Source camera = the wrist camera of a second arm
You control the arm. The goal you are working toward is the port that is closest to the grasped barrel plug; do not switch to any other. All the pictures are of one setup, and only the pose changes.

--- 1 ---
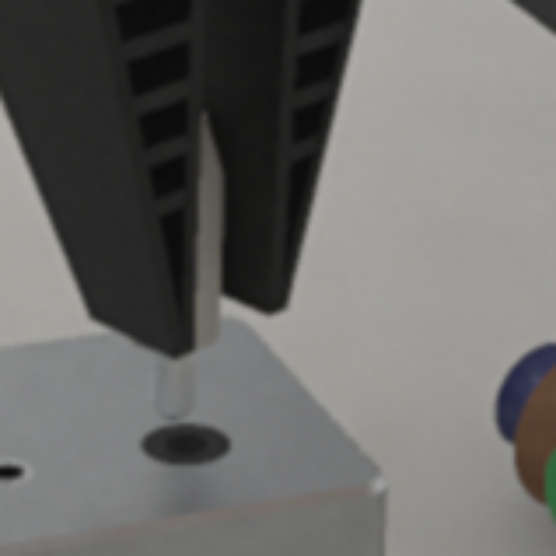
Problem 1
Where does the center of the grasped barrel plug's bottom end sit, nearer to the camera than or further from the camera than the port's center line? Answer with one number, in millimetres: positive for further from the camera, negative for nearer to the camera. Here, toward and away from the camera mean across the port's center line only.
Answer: +2
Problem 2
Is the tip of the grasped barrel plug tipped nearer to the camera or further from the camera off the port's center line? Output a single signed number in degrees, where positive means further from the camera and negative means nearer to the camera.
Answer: 0
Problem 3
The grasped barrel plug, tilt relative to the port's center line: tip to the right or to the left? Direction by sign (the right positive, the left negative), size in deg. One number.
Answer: 0

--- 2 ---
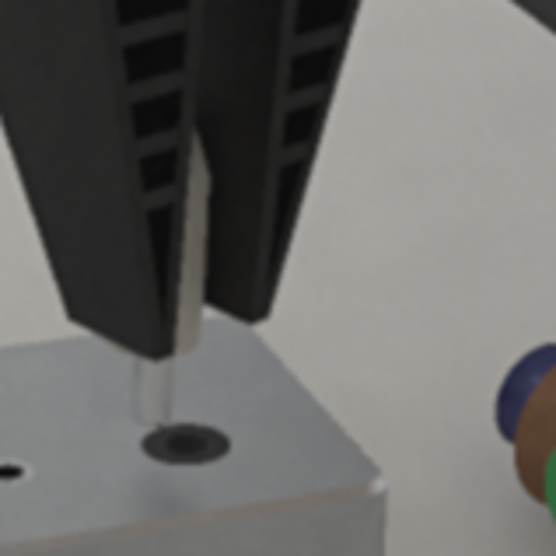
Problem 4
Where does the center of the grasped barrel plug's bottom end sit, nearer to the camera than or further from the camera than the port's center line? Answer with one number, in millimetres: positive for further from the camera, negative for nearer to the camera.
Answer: -4
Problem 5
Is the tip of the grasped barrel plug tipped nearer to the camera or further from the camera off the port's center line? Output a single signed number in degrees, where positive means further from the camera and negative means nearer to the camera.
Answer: -2
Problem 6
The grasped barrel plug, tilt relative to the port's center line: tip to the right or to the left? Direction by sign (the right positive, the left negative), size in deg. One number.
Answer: -2
